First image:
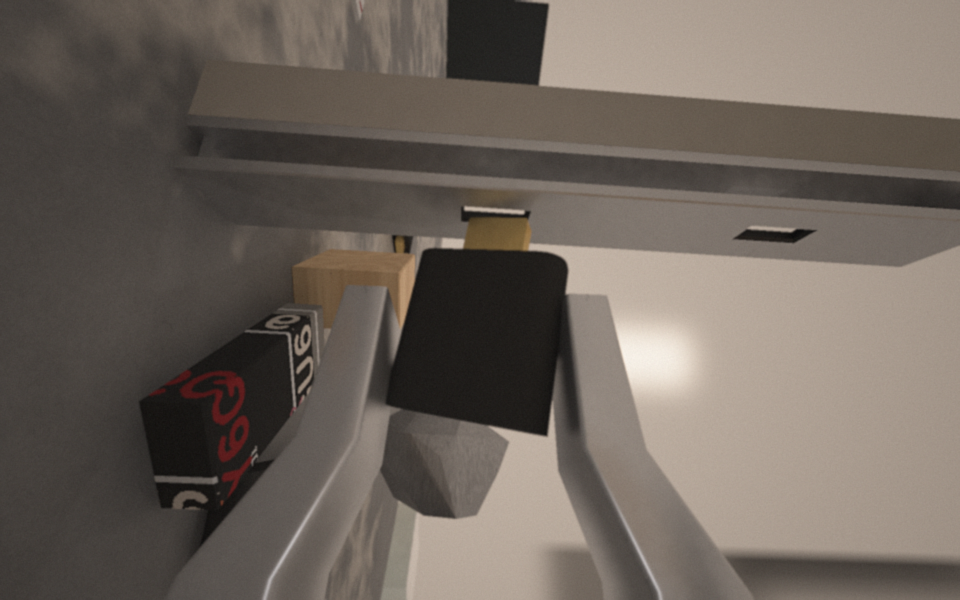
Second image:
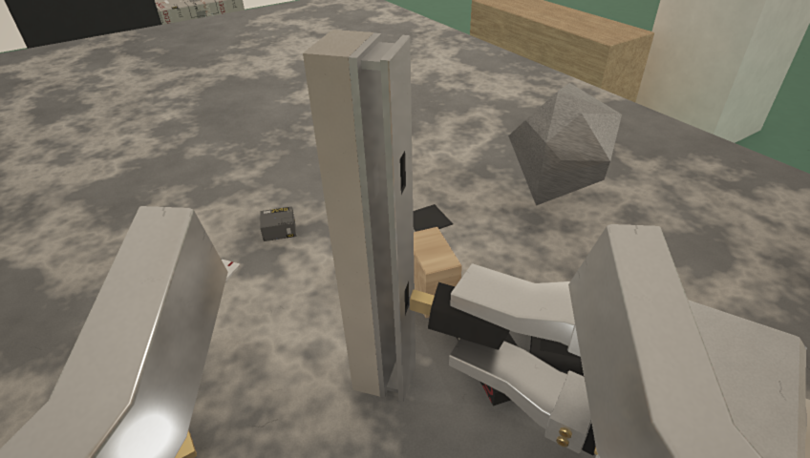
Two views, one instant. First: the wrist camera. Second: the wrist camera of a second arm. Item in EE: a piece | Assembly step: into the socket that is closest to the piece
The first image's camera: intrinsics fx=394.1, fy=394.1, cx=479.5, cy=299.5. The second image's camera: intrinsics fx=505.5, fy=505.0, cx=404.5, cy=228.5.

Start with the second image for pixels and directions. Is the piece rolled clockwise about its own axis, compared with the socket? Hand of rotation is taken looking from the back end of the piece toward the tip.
No
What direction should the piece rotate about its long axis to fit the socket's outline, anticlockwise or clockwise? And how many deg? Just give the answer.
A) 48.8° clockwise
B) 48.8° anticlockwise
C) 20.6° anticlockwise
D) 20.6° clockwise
D
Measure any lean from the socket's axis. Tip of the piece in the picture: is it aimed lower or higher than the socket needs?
higher
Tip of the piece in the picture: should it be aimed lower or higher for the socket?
lower
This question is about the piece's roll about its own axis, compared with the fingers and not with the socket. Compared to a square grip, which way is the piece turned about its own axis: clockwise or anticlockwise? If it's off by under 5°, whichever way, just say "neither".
Anticlockwise
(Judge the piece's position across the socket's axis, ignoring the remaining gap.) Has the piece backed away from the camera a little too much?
No
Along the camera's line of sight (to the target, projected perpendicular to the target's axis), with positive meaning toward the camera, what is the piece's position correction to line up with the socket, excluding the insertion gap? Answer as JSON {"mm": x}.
{"mm": -2}
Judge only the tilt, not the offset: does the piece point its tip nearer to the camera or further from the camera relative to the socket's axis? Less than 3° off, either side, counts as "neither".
Nearer
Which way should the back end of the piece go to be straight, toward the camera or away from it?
Toward the camera, by 6.3°.
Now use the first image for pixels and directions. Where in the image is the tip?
(500, 223)
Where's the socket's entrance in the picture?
(494, 216)
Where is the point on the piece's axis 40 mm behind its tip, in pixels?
(469, 385)
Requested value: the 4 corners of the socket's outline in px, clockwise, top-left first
(464, 208), (527, 212), (523, 224), (463, 220)
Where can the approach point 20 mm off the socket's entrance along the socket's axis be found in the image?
(492, 291)
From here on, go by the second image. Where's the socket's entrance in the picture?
(406, 298)
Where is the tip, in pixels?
(411, 299)
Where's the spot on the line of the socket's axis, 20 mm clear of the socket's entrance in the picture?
(446, 306)
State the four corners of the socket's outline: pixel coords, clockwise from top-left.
(408, 283), (408, 305), (405, 313), (404, 291)
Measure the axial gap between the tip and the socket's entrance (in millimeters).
3 mm
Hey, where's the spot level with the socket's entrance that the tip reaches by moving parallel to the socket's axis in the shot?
(405, 298)
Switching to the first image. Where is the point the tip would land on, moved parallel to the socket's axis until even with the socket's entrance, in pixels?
(501, 213)
